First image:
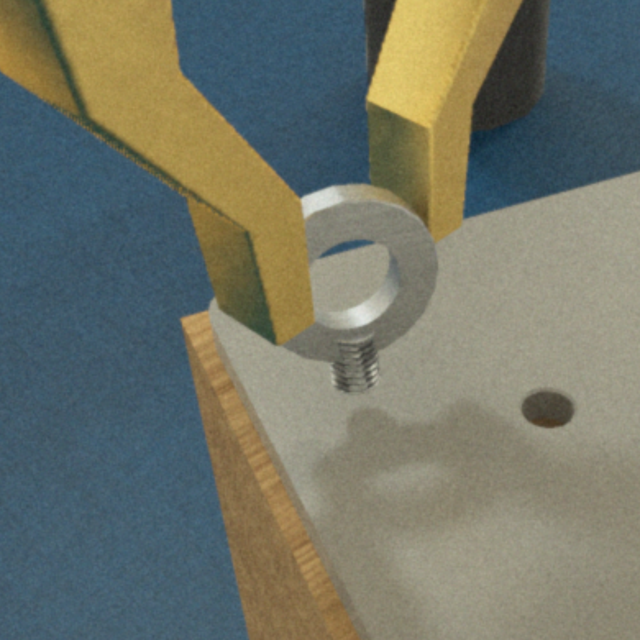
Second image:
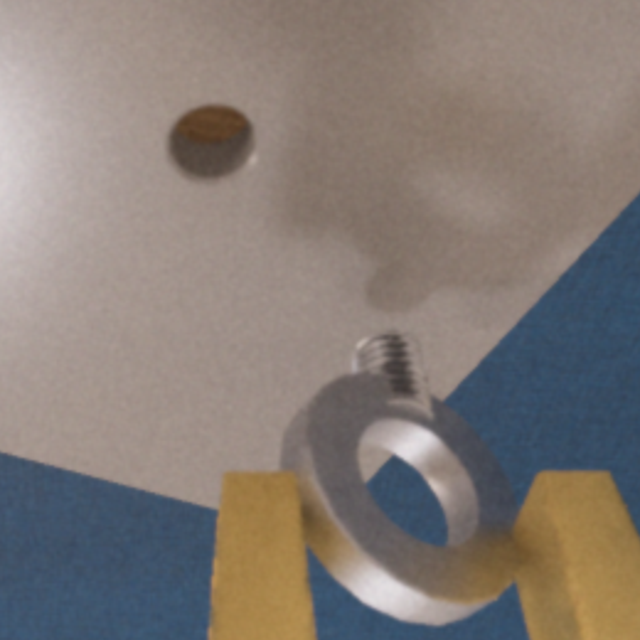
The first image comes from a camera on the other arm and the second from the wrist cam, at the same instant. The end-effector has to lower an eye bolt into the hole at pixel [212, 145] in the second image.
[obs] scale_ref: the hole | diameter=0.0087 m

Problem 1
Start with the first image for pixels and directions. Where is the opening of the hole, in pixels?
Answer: (548, 407)
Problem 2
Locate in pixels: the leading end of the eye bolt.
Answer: (355, 380)
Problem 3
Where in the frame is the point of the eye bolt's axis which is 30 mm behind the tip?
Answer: (341, 213)
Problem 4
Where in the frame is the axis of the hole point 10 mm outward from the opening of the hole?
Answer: (552, 360)
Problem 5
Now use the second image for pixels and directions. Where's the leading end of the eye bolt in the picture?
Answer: (387, 352)
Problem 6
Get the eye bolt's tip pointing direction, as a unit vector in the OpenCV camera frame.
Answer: [0.04, -0.82, 0.57]
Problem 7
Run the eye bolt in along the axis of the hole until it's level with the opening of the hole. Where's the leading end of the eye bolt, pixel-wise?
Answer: (380, 315)
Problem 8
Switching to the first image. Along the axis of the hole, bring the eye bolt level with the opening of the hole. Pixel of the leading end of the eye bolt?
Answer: (357, 407)
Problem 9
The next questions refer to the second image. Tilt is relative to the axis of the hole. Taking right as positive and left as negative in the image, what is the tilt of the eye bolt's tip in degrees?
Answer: 3°
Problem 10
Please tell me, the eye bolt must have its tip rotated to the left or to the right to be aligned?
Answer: To the left.
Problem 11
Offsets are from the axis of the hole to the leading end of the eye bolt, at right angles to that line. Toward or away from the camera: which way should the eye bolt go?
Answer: Toward the camera
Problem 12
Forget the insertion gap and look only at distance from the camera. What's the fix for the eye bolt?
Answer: Move it toward the camera.
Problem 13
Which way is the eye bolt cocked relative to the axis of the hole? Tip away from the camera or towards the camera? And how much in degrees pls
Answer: Towards, 3 degrees
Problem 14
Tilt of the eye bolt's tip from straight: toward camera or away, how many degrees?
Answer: Toward, 3°
